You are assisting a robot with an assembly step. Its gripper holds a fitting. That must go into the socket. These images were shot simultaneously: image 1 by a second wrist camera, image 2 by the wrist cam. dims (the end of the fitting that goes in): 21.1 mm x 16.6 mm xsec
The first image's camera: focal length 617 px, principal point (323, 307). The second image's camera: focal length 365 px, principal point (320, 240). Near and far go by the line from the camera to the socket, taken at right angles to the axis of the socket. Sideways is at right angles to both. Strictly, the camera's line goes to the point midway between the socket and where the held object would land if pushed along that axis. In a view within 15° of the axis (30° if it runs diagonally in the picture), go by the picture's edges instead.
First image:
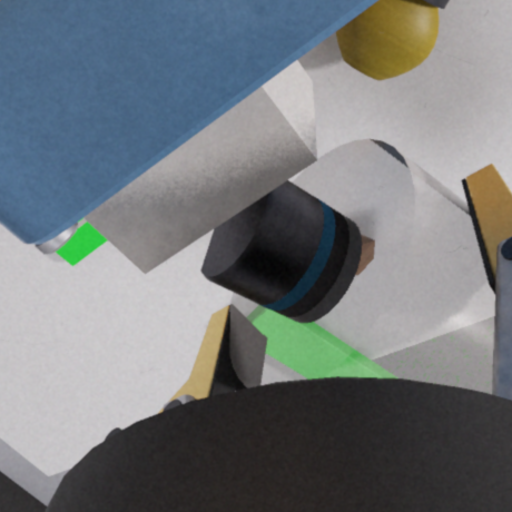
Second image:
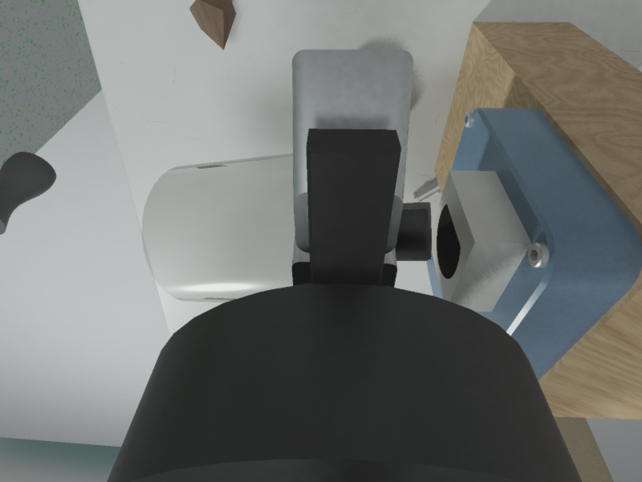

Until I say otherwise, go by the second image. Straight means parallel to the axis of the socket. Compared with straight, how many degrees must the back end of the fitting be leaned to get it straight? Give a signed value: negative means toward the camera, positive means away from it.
-18°
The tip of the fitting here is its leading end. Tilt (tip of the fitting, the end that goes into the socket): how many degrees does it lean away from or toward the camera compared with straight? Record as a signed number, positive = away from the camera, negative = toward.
-18°
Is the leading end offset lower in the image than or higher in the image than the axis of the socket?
higher
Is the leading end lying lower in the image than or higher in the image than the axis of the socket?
higher
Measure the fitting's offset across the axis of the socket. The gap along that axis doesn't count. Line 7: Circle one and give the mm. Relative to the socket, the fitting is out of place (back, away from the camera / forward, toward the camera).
Forward, toward the camera, 4 mm
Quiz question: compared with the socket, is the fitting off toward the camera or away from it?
Toward it
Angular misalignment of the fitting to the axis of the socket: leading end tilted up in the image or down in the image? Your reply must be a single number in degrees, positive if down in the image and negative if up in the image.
-3
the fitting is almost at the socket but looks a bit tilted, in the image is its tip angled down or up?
its tip is angled up.
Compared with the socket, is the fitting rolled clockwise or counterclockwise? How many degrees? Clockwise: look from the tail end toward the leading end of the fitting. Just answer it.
counterclockwise, 34°
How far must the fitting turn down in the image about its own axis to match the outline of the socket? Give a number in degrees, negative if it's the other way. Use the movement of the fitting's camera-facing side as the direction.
+34
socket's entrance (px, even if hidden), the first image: (234, 171)
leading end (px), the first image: (231, 220)
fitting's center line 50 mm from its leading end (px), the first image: (427, 327)
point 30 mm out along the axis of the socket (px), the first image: (341, 295)
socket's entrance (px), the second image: (447, 240)
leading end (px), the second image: (429, 225)
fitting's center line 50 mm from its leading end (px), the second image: (277, 230)
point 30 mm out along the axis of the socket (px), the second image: (349, 238)
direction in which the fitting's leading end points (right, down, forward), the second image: [0.94, -0.02, -0.33]
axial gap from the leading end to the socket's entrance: 7 mm
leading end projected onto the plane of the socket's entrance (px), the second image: (452, 225)
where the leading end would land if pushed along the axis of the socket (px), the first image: (204, 191)
